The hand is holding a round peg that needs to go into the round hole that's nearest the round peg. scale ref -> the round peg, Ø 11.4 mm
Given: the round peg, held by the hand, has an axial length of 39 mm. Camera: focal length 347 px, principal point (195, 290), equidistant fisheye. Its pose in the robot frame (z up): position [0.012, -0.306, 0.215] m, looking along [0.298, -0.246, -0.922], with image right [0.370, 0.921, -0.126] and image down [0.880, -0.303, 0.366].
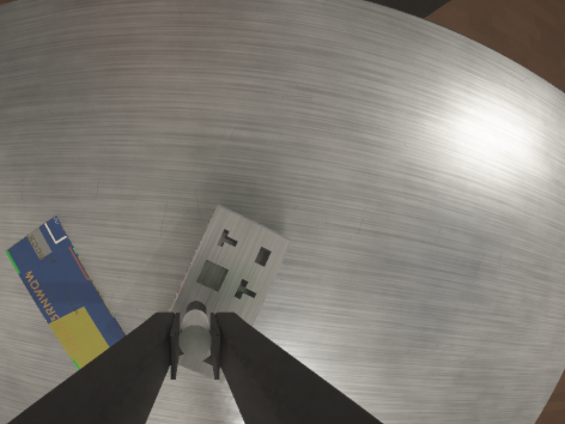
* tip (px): (195, 322)

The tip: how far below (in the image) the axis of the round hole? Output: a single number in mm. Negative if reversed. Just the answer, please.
-1.1
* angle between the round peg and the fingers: 2°

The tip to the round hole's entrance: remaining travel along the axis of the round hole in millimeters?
Unclear from nearly end-on: roughly 28 to 49 mm. A side view would help.
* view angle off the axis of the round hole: 9°
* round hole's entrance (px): (196, 311)

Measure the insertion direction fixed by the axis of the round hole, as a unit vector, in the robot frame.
[0.21, -0.22, -0.95]
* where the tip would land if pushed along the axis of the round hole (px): (195, 309)

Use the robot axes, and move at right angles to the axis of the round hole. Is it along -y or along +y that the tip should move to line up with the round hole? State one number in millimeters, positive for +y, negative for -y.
0.0
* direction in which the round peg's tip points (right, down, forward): [0.01, -0.08, 1.00]
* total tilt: 1°
